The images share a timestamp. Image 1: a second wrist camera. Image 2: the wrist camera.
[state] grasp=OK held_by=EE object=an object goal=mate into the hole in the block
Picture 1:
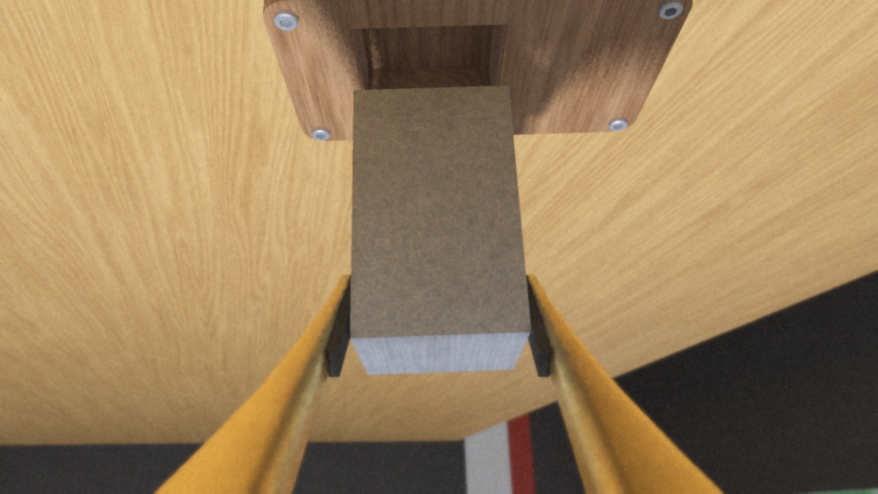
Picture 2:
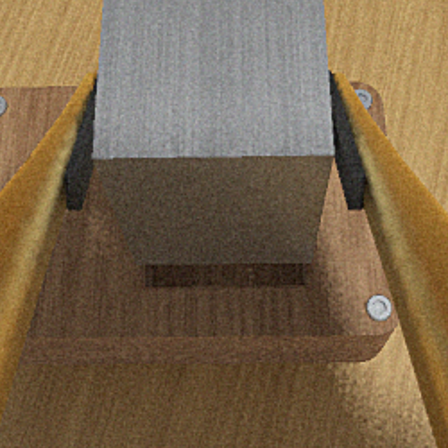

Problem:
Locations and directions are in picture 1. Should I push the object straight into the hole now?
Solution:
Yes. It's lined up and straight, so push it straight in.
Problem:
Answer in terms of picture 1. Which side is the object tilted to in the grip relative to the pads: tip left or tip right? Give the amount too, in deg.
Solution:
2 degrees left
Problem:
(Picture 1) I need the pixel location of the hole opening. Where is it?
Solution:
(429, 75)
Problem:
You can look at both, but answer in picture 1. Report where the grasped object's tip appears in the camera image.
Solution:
(432, 129)
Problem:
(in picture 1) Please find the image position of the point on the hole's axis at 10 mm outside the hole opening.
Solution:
(431, 107)
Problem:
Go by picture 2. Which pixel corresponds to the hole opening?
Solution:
(225, 206)
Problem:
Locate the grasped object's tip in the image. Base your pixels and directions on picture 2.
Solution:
(223, 180)
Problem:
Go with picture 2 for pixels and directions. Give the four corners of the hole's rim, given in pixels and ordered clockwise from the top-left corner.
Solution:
(150, 134), (300, 132), (308, 284), (144, 285)
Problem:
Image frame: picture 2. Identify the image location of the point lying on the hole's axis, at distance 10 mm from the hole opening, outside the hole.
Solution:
(224, 191)
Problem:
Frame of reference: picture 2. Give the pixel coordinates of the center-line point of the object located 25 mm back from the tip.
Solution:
(219, 134)
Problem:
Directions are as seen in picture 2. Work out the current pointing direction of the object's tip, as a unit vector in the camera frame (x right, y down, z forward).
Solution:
[0.04, 0.49, 0.87]
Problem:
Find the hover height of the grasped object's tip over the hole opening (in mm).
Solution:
17
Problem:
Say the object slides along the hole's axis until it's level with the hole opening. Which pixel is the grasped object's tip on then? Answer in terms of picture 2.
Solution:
(225, 206)
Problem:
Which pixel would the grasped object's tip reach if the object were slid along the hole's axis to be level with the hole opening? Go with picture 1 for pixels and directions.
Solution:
(430, 75)
